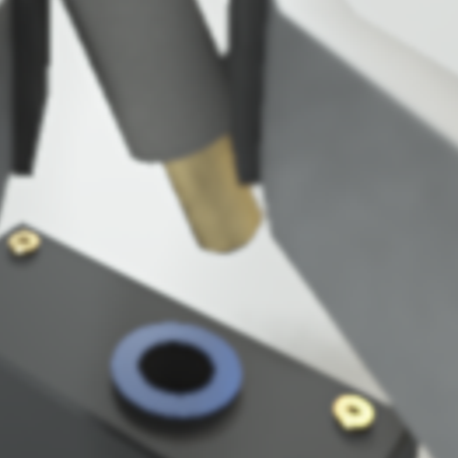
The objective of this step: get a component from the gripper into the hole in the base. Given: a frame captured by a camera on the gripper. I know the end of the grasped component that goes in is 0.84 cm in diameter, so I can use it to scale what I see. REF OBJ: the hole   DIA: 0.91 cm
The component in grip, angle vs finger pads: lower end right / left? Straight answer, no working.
Right
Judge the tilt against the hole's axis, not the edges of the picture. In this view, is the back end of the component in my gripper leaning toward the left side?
Yes
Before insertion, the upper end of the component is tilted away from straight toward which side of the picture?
Left
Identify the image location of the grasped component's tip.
[233, 237]
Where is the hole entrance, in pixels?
[176, 367]
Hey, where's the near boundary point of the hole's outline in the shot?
[174, 396]
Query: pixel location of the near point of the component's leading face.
[233, 253]
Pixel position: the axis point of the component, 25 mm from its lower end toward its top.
[146, 37]
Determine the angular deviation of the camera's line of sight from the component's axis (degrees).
60°
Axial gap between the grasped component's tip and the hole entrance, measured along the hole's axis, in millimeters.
16.5 mm
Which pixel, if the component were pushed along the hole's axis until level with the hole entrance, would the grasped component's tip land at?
[228, 373]
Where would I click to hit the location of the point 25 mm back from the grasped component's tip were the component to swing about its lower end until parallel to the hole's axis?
[241, 22]
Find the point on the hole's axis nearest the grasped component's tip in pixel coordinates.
[180, 231]
